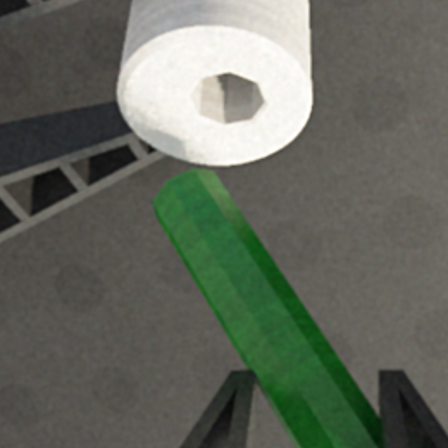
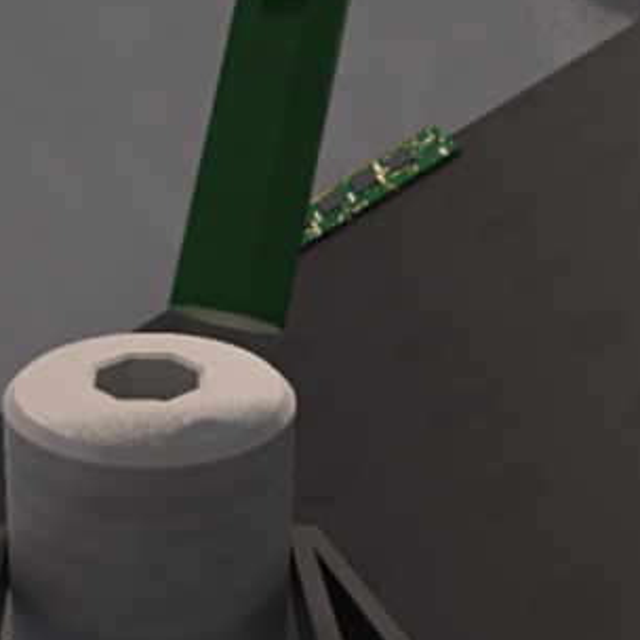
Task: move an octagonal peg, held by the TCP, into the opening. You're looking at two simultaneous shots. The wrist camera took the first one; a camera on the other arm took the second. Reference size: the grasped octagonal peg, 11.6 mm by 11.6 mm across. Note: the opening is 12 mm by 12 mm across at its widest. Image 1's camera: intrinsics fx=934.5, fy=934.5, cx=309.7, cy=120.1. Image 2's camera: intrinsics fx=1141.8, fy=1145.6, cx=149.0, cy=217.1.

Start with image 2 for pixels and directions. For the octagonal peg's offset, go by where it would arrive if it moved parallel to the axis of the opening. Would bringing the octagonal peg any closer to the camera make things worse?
Yes
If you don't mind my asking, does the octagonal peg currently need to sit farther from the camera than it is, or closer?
farther
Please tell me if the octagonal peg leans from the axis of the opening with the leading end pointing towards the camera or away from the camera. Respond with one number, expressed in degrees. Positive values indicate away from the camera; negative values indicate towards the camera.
-28
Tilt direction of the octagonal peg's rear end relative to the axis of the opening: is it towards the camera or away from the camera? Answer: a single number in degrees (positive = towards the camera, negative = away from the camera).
-28
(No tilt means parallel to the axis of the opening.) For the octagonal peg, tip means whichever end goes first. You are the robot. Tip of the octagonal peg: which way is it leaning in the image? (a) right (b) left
b
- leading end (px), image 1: (184, 194)
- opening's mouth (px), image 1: (227, 101)
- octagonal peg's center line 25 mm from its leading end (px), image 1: (256, 306)
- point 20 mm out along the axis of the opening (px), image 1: (222, 192)
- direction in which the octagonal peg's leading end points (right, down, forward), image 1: [-0.52, -0.66, 0.54]
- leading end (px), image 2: (226, 319)
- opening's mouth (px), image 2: (146, 375)
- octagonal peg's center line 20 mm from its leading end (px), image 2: (264, 137)
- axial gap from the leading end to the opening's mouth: 11 mm
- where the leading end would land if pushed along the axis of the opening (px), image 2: (224, 416)
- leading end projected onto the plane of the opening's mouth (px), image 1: (189, 146)
